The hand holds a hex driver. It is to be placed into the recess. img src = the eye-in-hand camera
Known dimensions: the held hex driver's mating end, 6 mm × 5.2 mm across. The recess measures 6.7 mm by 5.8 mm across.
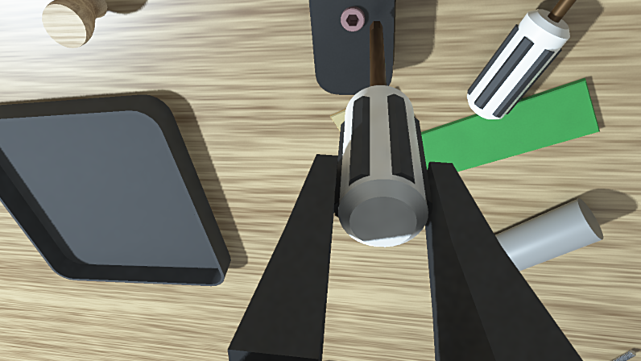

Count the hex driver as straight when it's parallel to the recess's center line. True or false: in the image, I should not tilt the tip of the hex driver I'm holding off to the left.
True
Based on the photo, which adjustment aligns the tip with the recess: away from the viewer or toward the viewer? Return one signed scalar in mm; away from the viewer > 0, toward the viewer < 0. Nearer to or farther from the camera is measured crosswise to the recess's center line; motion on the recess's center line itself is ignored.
2.3
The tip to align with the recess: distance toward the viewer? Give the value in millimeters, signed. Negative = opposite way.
-2.3
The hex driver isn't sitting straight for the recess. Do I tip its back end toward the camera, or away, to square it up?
Away
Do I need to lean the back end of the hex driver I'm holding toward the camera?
No.
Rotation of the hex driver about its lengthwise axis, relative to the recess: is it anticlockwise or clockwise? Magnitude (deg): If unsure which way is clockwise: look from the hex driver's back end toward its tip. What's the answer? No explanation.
5 degrees clockwise
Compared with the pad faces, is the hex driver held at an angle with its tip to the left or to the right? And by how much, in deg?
0 degrees
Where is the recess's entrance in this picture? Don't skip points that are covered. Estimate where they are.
x=352, y=20
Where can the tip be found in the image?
x=376, y=26
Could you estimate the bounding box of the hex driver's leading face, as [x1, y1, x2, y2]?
[370, 20, 382, 31]
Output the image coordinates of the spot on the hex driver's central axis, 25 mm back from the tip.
x=376, y=47
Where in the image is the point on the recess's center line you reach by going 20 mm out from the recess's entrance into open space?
x=347, y=39
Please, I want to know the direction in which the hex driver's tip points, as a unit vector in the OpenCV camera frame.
[0.12, -0.59, 0.80]
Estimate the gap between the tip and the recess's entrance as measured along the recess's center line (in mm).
6.6
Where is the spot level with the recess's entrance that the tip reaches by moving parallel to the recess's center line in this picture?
x=377, y=20
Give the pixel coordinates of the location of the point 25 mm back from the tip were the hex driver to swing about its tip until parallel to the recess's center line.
x=371, y=51
